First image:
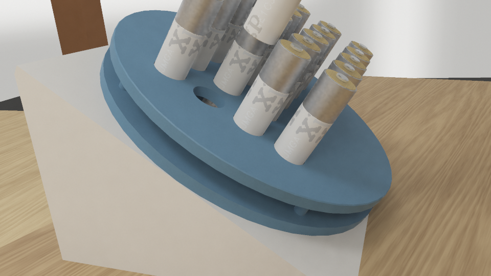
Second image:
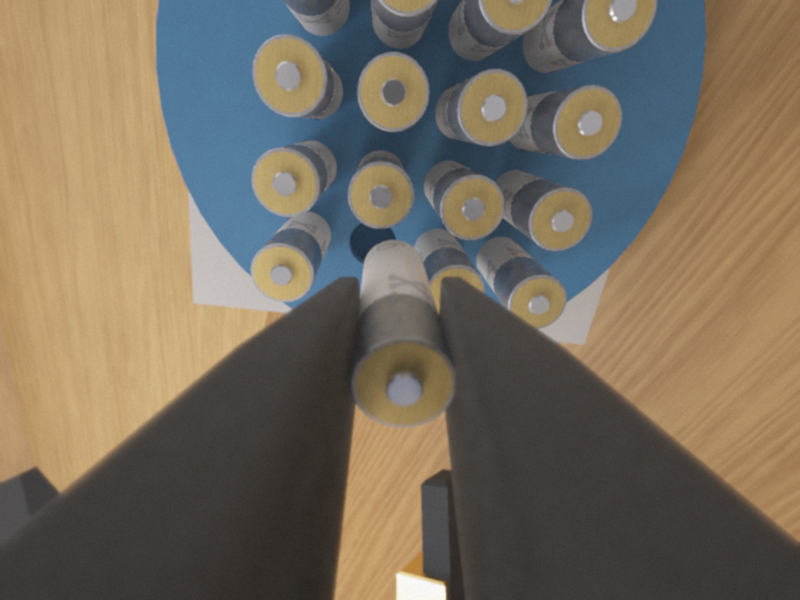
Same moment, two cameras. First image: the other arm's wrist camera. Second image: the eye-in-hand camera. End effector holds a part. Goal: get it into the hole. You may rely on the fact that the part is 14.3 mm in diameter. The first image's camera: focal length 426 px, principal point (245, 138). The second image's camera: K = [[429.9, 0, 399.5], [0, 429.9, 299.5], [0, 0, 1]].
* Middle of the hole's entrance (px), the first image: (209, 96)
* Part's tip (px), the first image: (259, 35)
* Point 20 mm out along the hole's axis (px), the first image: (231, 56)
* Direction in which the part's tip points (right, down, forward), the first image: [-0.47, 0.75, 0.46]
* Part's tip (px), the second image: (393, 268)
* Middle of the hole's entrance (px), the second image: (372, 243)
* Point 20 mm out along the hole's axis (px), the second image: (371, 262)
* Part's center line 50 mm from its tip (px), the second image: (404, 386)
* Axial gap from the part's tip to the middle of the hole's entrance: 33 mm
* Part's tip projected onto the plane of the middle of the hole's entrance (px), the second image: (390, 235)
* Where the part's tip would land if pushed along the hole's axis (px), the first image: (222, 101)

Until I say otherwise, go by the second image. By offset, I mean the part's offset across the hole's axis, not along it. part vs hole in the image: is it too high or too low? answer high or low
high
